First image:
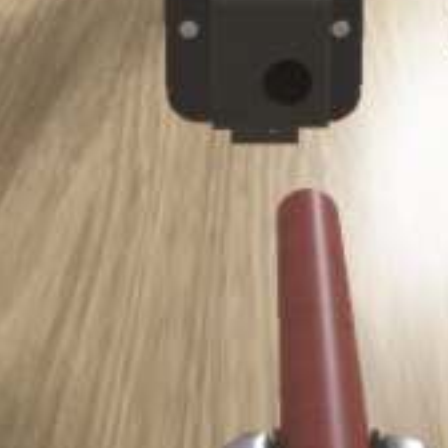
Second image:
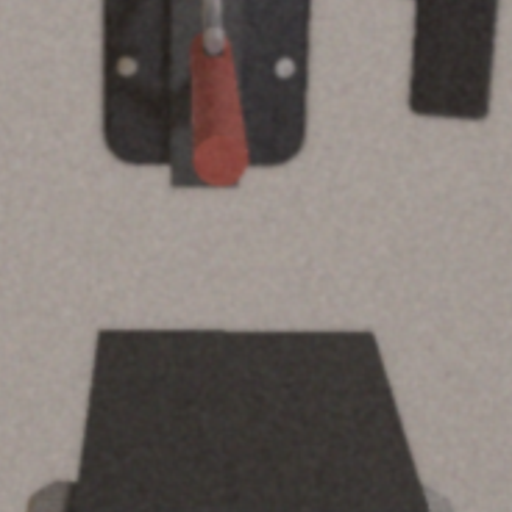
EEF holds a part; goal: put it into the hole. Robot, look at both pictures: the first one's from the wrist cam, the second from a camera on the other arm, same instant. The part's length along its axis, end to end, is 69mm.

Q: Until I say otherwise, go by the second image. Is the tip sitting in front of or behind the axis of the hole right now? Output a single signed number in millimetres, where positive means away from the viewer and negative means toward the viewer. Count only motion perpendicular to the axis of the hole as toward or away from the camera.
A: +1
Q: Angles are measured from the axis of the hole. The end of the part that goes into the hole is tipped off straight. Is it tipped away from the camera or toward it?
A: toward
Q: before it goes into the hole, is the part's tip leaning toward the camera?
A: yes
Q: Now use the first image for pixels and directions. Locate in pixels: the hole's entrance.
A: (287, 83)
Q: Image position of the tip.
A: (307, 217)
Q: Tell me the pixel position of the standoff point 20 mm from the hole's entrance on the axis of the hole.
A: (292, 121)
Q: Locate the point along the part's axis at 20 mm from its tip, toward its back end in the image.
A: (313, 294)
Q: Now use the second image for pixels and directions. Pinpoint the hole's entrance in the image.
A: (201, 397)
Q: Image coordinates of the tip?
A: (221, 160)
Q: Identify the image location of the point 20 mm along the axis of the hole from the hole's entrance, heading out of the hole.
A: (198, 300)
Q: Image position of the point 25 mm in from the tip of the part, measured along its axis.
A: (216, 112)
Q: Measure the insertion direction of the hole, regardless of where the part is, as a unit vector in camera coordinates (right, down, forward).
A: [0.00, 0.27, -0.96]
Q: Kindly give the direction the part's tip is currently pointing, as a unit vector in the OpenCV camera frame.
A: [0.00, 0.24, -0.97]
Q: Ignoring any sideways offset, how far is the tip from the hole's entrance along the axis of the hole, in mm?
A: 65 mm
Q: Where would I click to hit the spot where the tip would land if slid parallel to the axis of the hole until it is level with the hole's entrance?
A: (241, 400)
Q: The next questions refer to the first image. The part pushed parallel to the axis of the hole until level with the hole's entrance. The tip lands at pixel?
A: (286, 63)
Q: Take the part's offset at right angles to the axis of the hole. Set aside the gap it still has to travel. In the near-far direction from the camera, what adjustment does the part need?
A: Move it farther from the camera.
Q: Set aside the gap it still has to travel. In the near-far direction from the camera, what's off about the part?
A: It's too near the camera.
